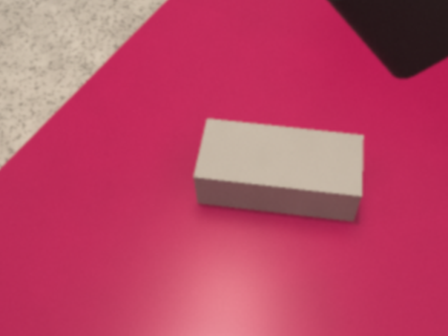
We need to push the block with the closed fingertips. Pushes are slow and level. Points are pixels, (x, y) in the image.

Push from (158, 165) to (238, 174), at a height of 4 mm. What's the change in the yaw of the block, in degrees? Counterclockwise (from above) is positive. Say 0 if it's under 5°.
0
